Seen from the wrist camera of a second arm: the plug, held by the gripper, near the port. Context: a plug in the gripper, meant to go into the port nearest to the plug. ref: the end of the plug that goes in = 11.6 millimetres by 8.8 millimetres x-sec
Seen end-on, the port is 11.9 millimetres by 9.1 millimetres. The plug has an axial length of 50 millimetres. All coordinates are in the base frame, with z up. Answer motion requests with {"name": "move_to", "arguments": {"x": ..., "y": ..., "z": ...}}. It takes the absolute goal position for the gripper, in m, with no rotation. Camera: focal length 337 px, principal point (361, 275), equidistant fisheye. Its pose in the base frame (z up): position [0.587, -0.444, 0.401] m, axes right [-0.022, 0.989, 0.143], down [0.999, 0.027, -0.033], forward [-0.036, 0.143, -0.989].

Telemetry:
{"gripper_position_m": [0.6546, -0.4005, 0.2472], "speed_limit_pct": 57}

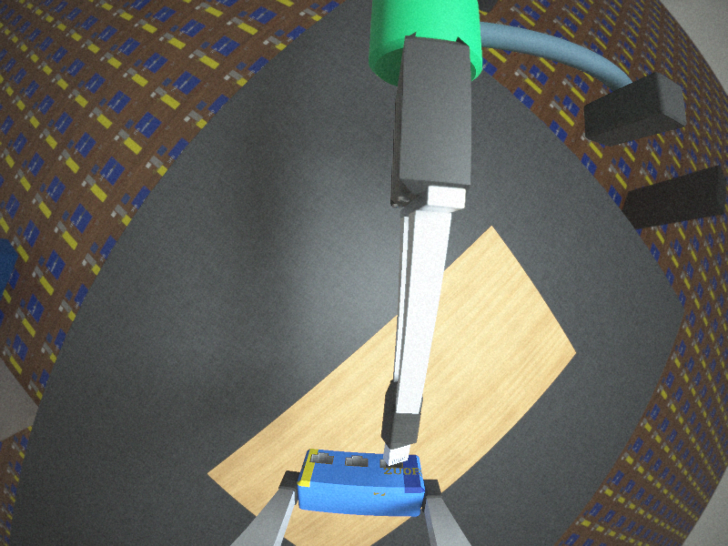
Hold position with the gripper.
{"name": "move_to", "arguments": {"x": 0.6546, "y": -0.4005, "z": 0.2472}}
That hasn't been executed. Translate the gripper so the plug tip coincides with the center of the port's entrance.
{"name": "move_to", "arguments": {"x": 0.6592, "y": -0.4015, "z": 0.2437}}
